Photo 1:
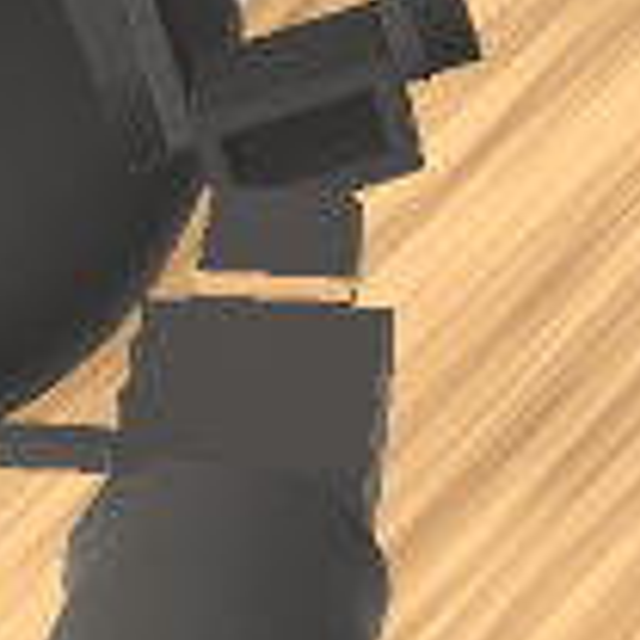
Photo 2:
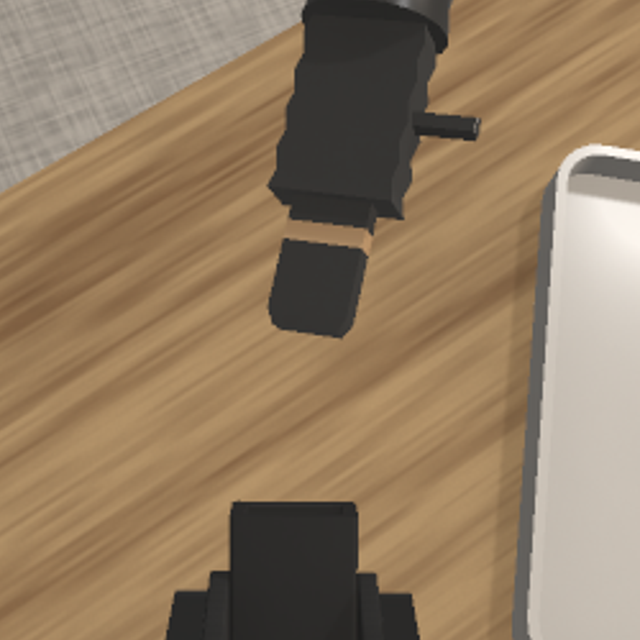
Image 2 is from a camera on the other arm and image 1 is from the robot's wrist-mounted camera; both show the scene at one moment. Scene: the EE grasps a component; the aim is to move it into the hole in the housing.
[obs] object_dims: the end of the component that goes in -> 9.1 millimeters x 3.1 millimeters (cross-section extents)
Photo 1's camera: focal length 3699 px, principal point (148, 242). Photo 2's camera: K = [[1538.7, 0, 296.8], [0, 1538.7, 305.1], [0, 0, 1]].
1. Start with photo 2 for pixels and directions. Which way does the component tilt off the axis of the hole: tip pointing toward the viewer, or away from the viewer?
toward
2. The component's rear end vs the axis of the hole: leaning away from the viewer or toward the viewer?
away
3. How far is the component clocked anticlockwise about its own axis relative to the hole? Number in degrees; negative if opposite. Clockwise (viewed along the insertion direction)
-18
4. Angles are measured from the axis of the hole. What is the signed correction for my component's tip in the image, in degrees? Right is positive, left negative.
12°
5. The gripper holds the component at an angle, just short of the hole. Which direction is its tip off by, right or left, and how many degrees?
Left, 12 degrees
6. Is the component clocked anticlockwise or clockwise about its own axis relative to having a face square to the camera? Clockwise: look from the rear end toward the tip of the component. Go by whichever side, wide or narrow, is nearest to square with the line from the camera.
clockwise
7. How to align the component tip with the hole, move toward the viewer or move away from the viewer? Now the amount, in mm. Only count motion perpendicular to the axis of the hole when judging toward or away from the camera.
away, 0.8 mm
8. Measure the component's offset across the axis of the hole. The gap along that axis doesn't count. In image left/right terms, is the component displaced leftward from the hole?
No
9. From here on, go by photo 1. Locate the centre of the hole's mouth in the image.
(307, 145)
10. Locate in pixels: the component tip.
(289, 207)
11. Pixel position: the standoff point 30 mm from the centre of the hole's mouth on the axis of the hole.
(316, 252)
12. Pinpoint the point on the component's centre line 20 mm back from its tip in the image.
(256, 403)
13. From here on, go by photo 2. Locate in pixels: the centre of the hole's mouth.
(294, 509)
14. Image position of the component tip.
(307, 331)
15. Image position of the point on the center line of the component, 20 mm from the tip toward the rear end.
(345, 159)
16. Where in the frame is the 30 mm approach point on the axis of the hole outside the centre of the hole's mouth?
(296, 235)
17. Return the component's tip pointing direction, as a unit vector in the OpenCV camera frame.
[-0.21, 0.95, -0.22]
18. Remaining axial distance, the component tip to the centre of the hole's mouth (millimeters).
19.7 mm
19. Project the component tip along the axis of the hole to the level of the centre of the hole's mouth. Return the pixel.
(305, 510)
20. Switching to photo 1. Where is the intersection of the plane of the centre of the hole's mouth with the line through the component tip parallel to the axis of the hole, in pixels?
(286, 140)
